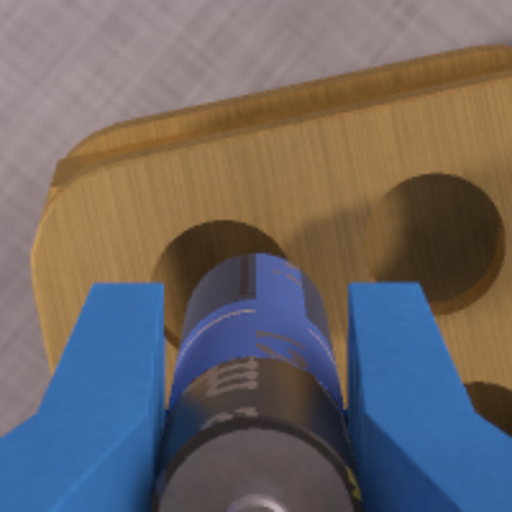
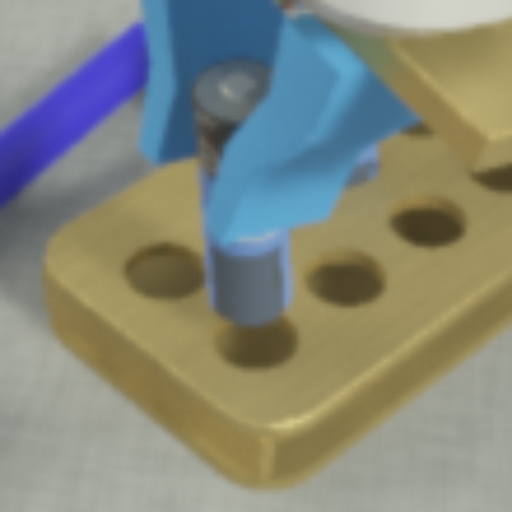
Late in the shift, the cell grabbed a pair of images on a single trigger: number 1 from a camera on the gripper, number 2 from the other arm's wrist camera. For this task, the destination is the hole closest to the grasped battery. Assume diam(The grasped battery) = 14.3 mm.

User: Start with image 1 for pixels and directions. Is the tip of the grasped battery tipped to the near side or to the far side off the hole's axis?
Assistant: far side

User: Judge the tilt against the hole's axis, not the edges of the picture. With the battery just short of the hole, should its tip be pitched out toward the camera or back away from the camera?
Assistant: Out toward the camera

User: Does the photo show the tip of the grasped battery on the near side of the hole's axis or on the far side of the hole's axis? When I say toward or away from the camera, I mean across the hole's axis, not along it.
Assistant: far side

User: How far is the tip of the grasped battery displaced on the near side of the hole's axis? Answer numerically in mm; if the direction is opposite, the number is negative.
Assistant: -1
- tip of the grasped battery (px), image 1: (255, 325)
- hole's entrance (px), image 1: (222, 292)
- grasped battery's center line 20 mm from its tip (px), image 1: (255, 387)
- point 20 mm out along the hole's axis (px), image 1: (231, 373)
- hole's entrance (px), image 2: (255, 338)
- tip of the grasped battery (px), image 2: (249, 294)
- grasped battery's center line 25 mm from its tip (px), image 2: (244, 199)
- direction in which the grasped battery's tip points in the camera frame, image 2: [0.03, 0.61, 0.79]
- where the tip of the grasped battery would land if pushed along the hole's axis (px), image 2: (247, 327)
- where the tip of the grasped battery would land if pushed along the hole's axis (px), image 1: (251, 295)
